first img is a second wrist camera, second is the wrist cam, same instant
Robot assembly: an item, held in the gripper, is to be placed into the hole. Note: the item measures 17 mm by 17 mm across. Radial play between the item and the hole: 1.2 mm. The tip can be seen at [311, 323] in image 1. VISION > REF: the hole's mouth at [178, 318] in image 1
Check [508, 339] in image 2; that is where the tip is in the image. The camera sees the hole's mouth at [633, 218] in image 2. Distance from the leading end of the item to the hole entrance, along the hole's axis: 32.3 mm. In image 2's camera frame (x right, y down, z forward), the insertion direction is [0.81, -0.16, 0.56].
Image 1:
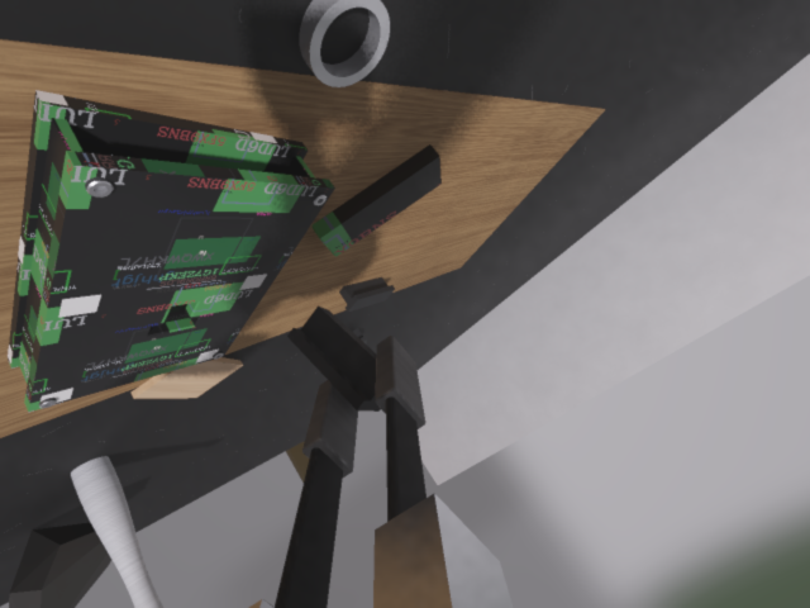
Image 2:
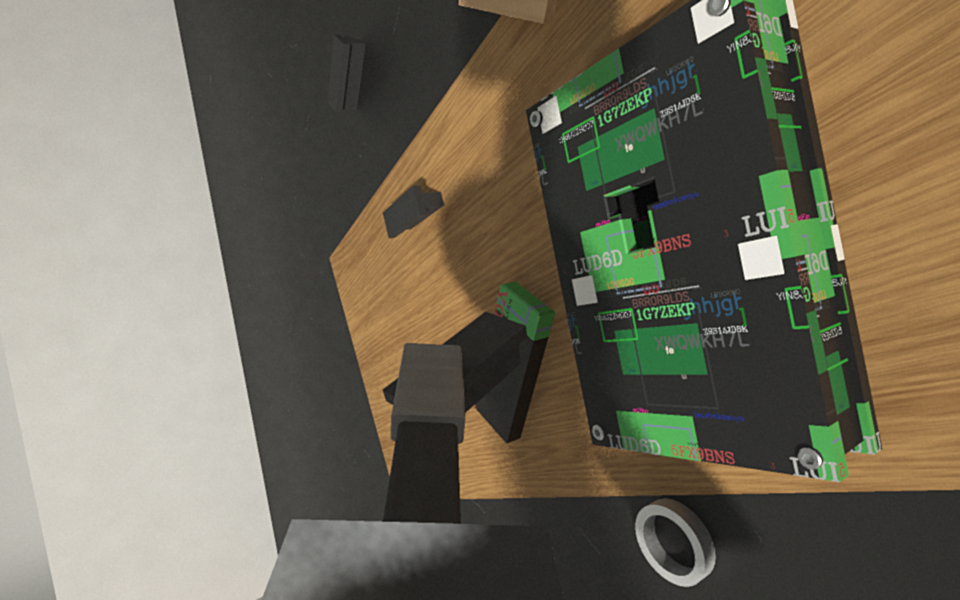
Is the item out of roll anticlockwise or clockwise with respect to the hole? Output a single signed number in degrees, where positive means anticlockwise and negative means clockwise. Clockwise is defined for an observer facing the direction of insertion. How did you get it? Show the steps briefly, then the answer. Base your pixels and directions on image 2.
Across its tip, its midline runs from [489, 332] to [528, 347]
Matched to the hole, that would run from [492, 341] to [525, 337]
So it's rolled about 25° clockwise
Answer: -25
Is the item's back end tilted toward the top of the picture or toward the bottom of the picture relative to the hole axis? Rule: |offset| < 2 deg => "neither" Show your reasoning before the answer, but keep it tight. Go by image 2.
Tip at [508, 339]
20 mm back along its center line: [467, 373]
If it were straight, that would be at [457, 352]
The difference has a component of 22.4 px toward the bottom of the picture
At about 3.24 px/mm, that's 22.4 / 3.24 = 6.9 mm
Its back end leans asin(6.9 / 20) = 20° that way, so its tip points toward the top of the picture
Answer: down
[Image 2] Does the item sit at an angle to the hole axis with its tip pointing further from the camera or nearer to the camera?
further
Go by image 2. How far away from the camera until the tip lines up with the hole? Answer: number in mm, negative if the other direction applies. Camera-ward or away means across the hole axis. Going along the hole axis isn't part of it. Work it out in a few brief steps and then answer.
Image 2: tip at [508, 339], hole at [633, 218]
Image 1: tip at [311, 323], hole at [178, 318]
Let g be the gap along the axis, d the offset away from image 2's camera, and s the offset downward in image 2
s ≈ 30.5 mm
In image 2 it looks 42.3 mm out along the axis: 0.63 g + 0.77 d - 0.11 s = 42.3
In image 1 it looks 43.3 mm across the axis (right is positive): 0.88 d + 0.47 s = 43.3
Solving: g = 32.2 mm, d = 32.9 mm
Answer: -32.9
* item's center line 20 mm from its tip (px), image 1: [340, 352]
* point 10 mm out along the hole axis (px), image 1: [189, 337]
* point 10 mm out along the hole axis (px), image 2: [612, 221]
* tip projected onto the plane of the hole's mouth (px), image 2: [578, 321]
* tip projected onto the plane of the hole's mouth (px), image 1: [275, 265]
